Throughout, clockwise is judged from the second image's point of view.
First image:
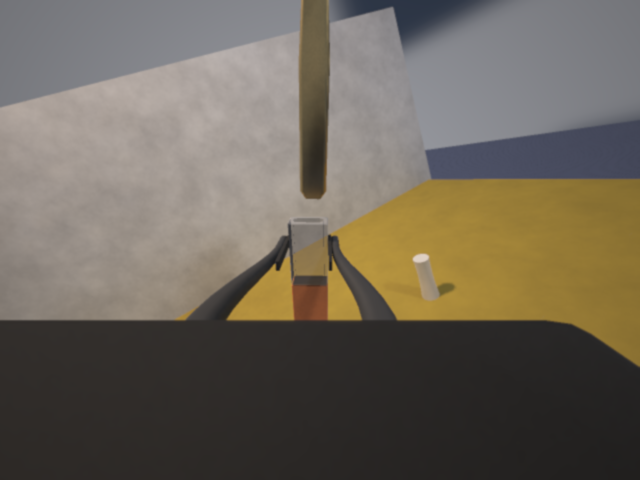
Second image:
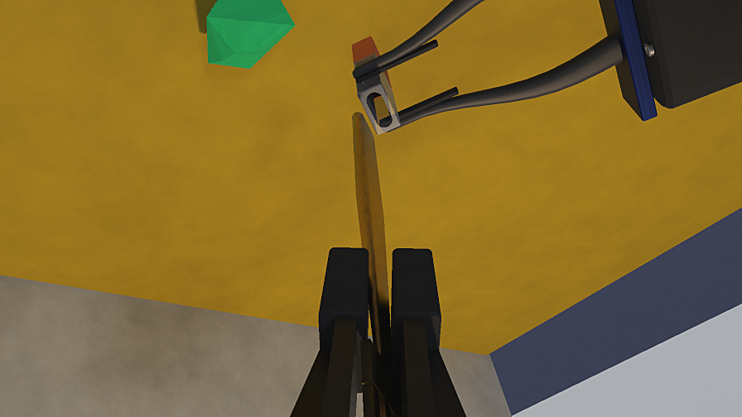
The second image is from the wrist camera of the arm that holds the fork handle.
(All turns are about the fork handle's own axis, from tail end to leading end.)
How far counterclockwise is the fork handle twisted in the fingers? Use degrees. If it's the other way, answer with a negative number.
24.6

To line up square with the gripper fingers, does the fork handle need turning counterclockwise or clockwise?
Clockwise
